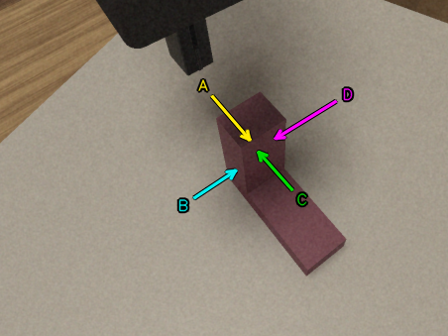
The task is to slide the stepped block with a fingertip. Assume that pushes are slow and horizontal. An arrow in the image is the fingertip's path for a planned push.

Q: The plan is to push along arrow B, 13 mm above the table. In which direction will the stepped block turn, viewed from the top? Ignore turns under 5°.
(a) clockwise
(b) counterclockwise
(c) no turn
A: a
